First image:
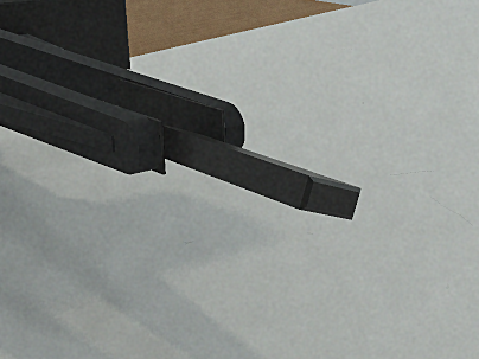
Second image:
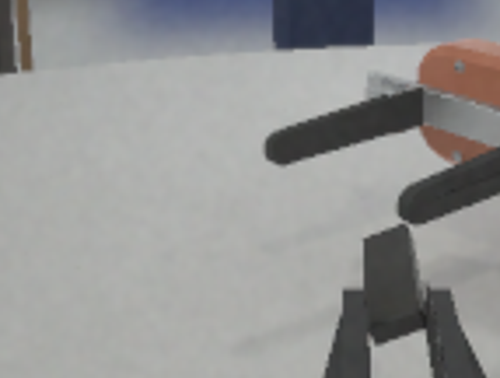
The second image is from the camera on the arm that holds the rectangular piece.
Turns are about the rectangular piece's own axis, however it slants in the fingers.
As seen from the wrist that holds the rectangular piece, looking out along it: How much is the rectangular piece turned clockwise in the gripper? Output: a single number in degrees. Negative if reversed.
-22
